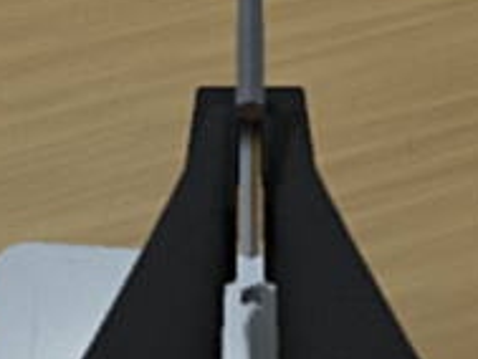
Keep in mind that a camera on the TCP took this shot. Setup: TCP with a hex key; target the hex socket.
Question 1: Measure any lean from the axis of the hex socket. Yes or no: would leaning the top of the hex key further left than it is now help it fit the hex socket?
yes
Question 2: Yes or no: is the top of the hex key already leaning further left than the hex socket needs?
no
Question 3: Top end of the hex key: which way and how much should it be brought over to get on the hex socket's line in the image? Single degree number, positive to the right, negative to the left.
-2°
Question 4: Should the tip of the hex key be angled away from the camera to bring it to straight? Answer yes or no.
yes
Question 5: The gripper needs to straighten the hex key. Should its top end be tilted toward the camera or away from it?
toward
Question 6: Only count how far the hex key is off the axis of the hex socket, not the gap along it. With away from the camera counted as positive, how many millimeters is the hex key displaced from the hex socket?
3.5 mm
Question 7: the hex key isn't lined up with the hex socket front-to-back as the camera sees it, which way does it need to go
forward, toward the camera
